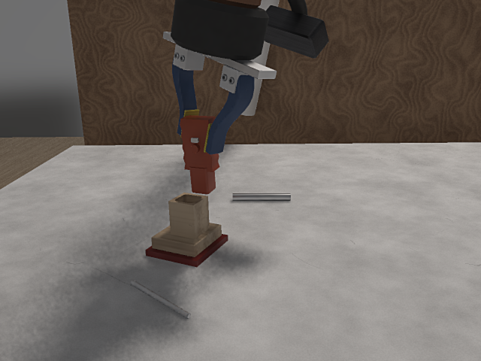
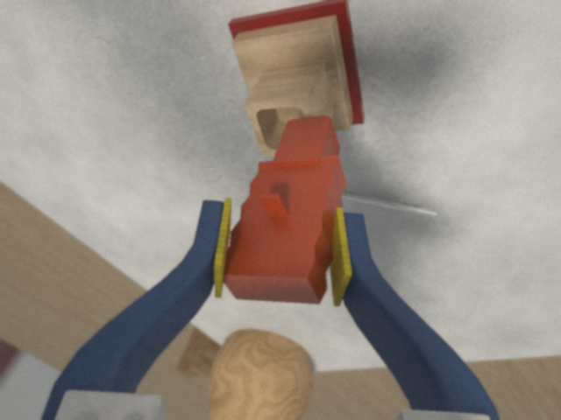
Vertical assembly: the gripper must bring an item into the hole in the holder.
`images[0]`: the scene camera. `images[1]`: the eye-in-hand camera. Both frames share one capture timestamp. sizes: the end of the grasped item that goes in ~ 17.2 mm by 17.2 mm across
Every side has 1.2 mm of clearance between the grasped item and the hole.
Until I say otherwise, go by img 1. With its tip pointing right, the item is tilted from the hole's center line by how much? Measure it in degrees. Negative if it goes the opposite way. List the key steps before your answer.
Tip at [204, 190]
50 mm back along its center line: [199, 135]
If it were straight, that would be at [201, 134]
The difference has a component of 2.4 px left
At about 1.18 px/mm, that's 2.4 / 1.18 = 2.0 mm
Its tail end leans asin(2.0 / 50) = 2° that way, so its tip points right
=> 2
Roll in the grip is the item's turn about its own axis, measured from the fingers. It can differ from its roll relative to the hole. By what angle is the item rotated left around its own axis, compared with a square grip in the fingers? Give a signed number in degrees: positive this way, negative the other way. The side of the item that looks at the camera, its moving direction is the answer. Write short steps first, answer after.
Across its tip, its midline runs from [195, 189] to [212, 191]
Square in the fingers, that would run from [198, 187] to [209, 192]
So it's rolled about 25° right
=> -25
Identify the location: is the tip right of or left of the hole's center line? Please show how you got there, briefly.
Tip at [204, 190], hole at [188, 198]
Gap along the axis ≈ 9.3 mm
Pushed straight in, it lands at [204, 200]
Its miss has a component of 15.8 px right
Scale that way ≈ 1.12 px/mm
Offset = 15.8 / 1.12 = 14.1 mm
=> right
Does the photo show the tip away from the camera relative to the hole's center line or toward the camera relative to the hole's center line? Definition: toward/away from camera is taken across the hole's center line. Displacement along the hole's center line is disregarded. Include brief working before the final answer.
Img 1: tip at [204, 190], hole at [188, 198]
Img 2: tip at [313, 135], hole at [283, 129]
Let g be the gap along the axis, d the offset away from img 1's camera, and s the offset to the right in img 1
s ≈ 14.1 mm
In img 1 it looks 6.7 mm out along the axis: 0.94 g + 0.34 d - 0.01 s = 6.7
In img 2 it looks 11.1 mm across the axis (right is positive): -0.91 d + 0.41 s = 11.1
Solving: g = 9.4 mm, d = -5.8 mm
=> toward
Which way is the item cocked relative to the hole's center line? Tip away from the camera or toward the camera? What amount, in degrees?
away, 3 degrees
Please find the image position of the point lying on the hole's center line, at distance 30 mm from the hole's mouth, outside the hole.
[186, 166]
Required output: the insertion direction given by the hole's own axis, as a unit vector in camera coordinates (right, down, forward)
[0.02, 0.95, 0.30]
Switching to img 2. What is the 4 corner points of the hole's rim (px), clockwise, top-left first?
[253, 110], [301, 105], [311, 147], [267, 150]
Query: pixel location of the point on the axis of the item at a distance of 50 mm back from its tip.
[281, 243]
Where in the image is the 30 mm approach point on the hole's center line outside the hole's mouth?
[262, 177]
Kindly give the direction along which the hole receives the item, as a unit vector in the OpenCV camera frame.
[0.25, -0.70, 0.67]
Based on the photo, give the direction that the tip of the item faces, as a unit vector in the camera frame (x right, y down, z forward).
[0.24, -0.75, 0.62]
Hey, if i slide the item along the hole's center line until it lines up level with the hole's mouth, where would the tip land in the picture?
[318, 121]
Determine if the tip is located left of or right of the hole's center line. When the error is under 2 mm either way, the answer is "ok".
right
